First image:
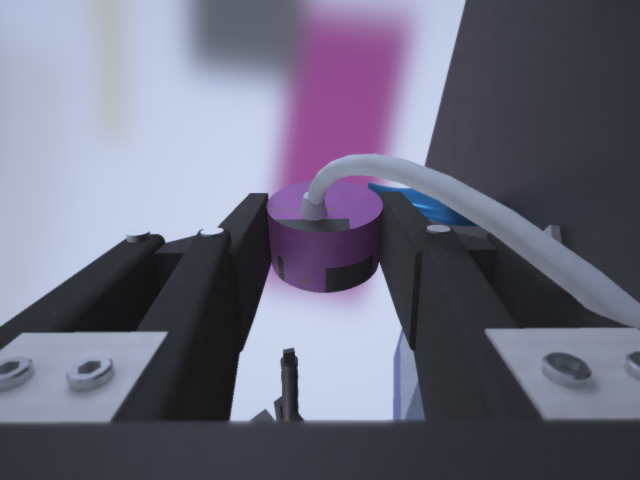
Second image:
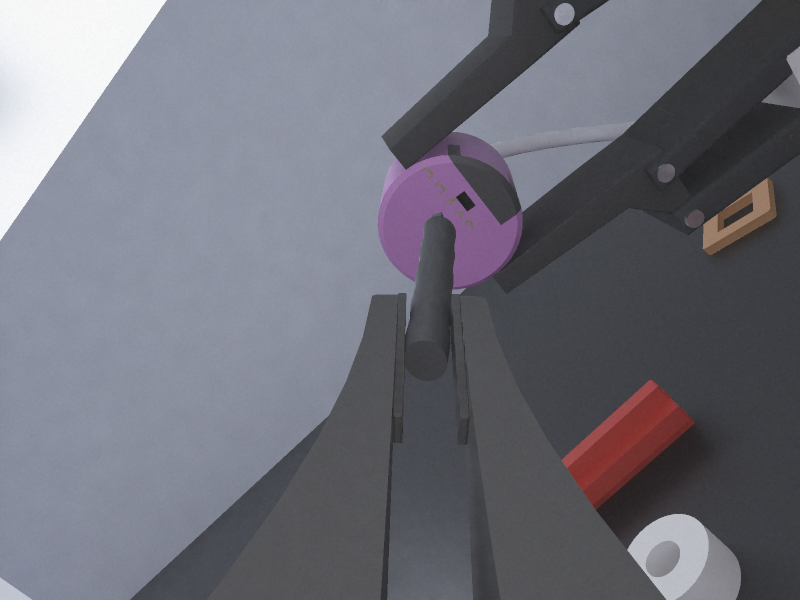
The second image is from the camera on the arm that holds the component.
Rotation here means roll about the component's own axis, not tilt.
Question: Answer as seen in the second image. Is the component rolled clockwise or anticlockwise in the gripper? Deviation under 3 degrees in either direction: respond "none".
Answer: anticlockwise

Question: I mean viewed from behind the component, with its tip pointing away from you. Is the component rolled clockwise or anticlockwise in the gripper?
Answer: anticlockwise

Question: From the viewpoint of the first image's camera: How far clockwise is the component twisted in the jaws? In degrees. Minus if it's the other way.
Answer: 23.0
